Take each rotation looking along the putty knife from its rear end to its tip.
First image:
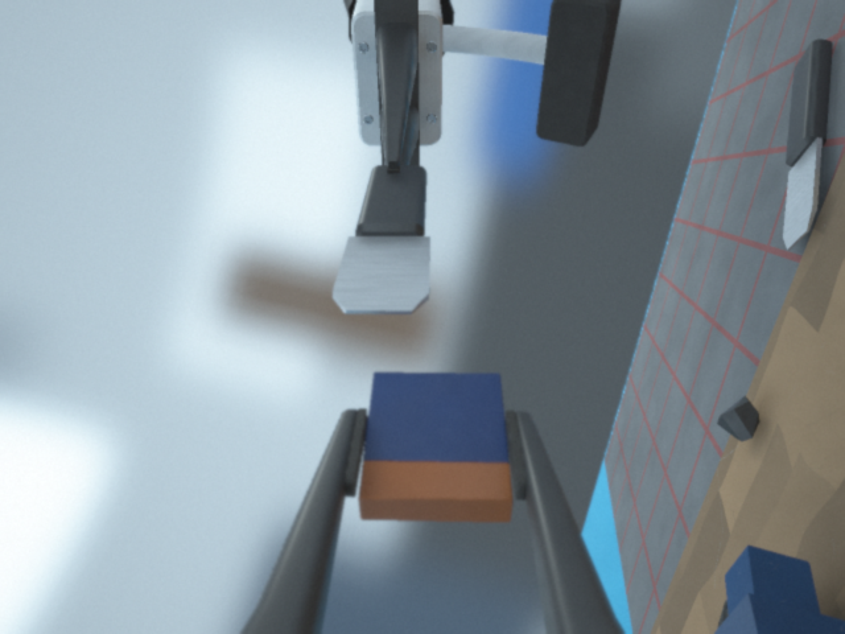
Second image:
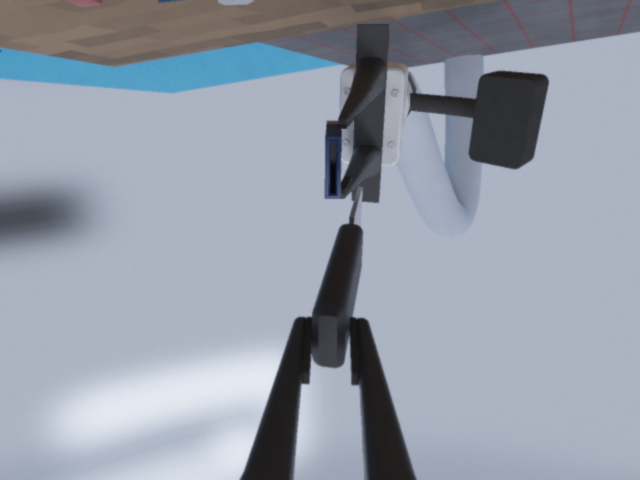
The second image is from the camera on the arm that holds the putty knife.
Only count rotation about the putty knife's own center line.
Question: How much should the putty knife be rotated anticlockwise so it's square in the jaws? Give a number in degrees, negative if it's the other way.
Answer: 0
